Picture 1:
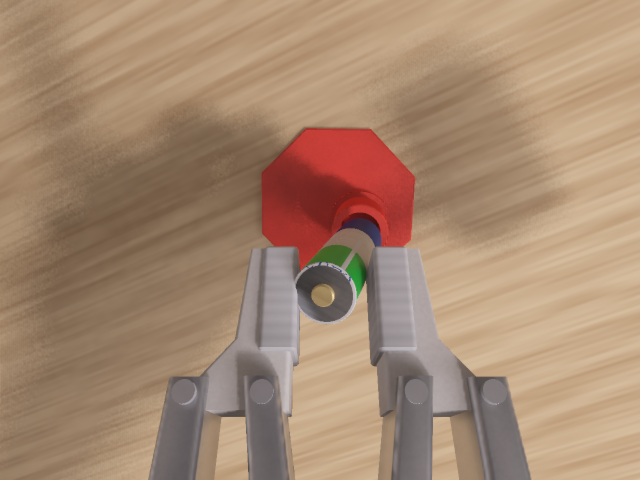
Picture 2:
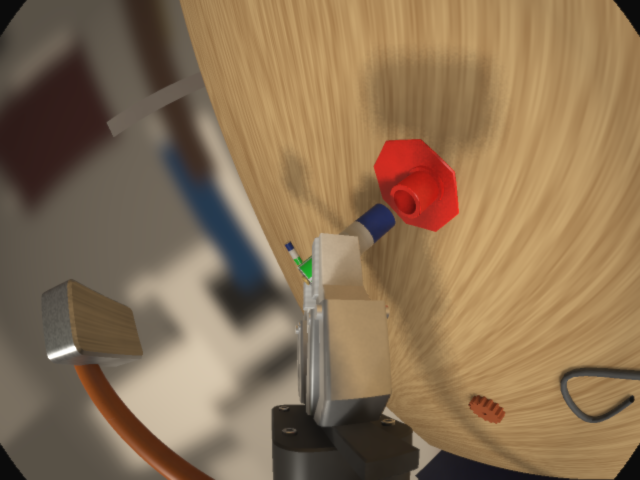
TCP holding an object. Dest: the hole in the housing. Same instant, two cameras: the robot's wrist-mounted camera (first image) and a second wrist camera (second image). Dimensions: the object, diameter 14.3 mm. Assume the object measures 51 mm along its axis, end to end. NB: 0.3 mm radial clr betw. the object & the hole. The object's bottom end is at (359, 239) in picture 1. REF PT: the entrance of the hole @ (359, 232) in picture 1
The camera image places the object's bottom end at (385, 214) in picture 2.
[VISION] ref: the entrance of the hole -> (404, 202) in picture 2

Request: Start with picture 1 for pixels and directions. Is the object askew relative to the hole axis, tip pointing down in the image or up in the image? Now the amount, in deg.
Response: 0°
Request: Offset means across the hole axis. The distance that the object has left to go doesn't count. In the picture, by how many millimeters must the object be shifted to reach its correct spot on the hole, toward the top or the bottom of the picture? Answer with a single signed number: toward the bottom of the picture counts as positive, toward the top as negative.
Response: +1.2 mm
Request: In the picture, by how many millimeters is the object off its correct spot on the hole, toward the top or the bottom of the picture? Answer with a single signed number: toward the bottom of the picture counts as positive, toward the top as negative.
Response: -1.2 mm
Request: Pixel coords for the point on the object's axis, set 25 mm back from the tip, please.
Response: (345, 261)
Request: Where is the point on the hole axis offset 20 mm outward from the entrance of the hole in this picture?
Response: (359, 246)
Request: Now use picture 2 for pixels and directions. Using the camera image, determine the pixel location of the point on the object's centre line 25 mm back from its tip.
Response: (348, 245)
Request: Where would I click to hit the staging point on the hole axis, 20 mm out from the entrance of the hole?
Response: (381, 221)
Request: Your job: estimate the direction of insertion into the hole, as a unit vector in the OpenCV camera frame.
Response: [0.77, -0.55, 0.34]
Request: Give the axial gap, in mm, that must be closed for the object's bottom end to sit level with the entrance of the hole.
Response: 15.4 mm
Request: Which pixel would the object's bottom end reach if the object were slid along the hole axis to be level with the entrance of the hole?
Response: (403, 200)
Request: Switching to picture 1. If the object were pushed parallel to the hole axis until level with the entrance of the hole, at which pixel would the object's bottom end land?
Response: (359, 229)
